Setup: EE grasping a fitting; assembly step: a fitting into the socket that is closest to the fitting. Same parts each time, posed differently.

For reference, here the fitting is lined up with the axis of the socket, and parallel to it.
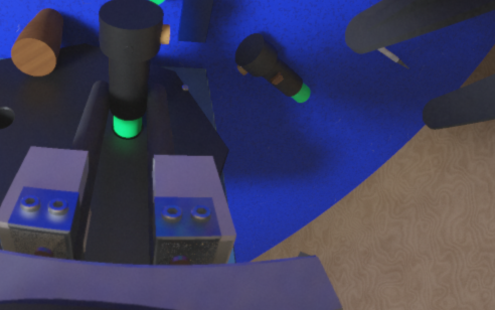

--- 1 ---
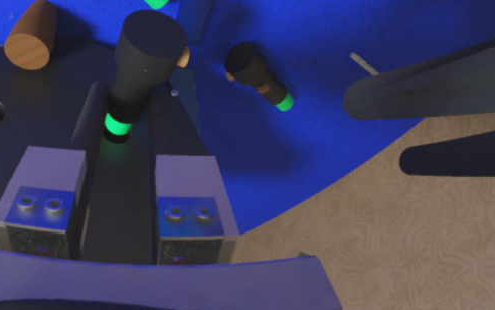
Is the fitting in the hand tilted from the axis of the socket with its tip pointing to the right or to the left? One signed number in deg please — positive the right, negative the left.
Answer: -7

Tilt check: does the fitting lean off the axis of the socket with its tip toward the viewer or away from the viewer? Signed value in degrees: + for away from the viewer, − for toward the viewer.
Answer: +5
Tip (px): (118, 123)
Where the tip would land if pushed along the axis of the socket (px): (117, 128)
